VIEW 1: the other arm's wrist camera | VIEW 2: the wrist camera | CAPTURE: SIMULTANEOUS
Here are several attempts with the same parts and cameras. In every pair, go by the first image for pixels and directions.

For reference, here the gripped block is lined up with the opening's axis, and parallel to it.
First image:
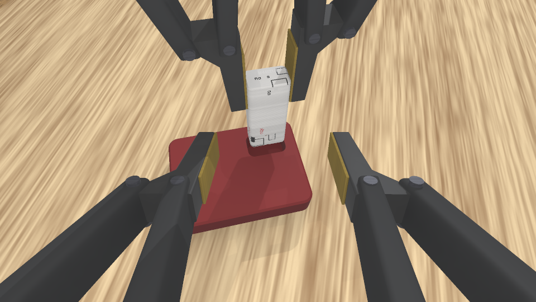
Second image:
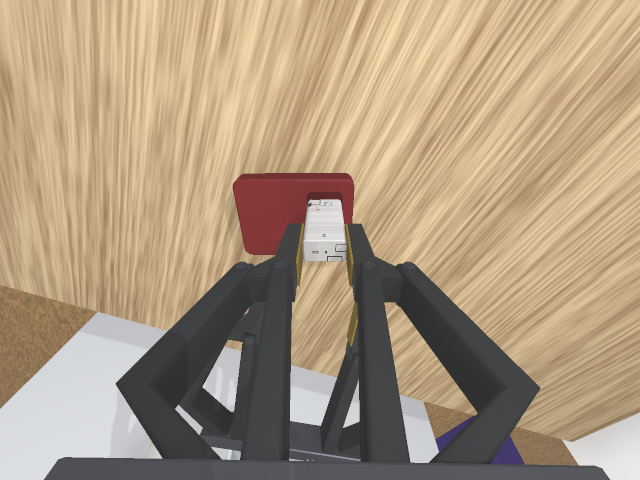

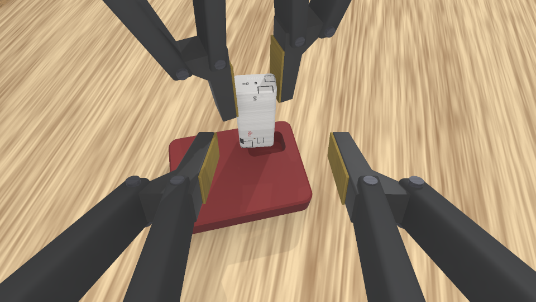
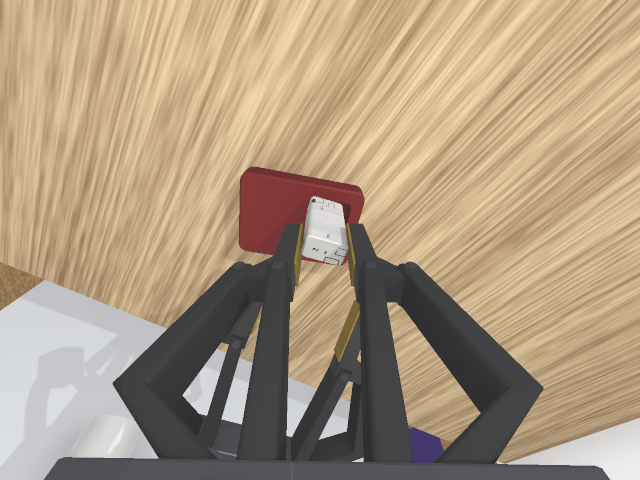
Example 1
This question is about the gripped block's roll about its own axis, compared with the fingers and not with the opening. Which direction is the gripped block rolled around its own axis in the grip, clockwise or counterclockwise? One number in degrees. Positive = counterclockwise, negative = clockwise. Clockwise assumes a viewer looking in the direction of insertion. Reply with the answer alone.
-19
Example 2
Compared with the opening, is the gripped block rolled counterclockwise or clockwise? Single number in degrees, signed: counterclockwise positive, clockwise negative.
-7
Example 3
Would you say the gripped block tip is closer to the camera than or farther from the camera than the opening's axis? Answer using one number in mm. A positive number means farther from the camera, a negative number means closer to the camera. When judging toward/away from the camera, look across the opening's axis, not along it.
1.9
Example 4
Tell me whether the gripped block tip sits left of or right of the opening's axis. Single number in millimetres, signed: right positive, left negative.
-6.0
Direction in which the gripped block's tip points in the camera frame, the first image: [-0.02, 0.51, 0.86]

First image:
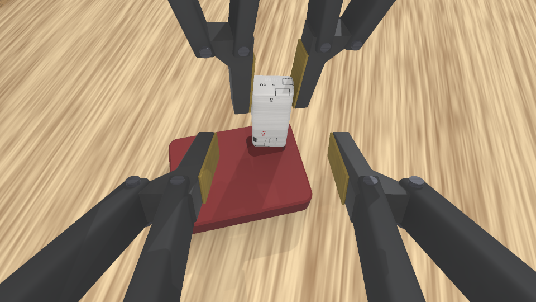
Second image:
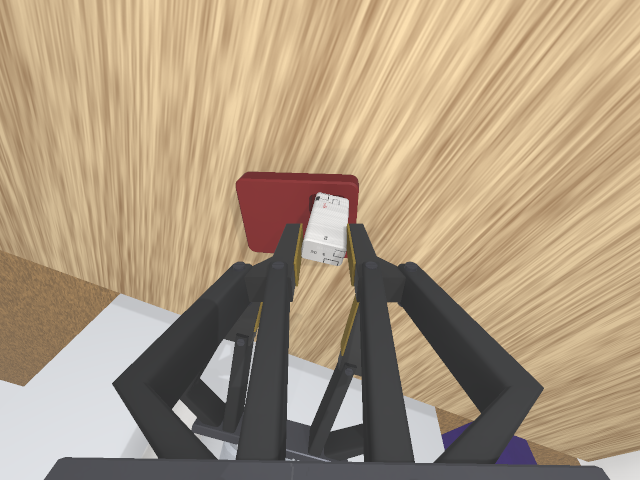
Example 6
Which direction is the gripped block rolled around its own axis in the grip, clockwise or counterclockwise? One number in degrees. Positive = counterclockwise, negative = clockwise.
-12
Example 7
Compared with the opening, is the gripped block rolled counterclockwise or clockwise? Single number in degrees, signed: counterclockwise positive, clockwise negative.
-12
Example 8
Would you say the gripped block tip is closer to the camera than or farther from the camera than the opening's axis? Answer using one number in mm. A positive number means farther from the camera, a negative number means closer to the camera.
3.1
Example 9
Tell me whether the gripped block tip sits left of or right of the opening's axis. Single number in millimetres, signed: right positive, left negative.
2.1
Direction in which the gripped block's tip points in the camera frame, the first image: [-0.03, 0.49, 0.87]
